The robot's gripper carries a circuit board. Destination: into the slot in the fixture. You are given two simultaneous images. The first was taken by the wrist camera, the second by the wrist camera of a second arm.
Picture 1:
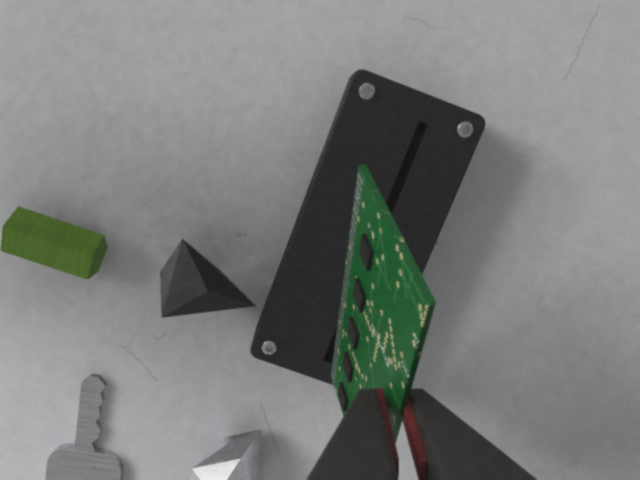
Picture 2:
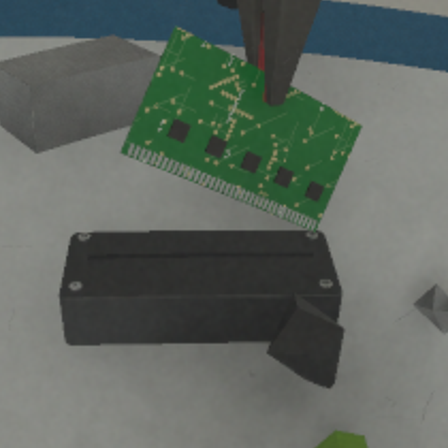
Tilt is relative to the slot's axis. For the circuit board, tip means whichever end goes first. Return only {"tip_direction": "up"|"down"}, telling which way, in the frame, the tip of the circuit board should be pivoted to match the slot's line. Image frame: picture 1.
{"tip_direction": "down"}
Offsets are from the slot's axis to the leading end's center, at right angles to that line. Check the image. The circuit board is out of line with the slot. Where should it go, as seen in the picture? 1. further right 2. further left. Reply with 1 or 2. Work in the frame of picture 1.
1
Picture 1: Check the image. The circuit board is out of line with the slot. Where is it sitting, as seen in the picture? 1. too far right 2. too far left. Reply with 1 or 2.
2
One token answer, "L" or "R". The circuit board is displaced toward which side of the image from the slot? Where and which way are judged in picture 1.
L
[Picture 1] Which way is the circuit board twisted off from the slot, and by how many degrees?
Counterclockwise, 20.7°
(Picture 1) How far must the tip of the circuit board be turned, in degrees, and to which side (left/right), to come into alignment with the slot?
14.0 degrees, right
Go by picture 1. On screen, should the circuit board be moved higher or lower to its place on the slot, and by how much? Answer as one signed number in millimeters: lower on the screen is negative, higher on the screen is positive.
+4.1 mm
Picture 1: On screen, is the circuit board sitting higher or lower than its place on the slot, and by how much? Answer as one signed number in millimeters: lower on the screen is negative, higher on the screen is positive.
-4.1 mm
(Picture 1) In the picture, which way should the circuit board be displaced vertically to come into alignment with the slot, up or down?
Up
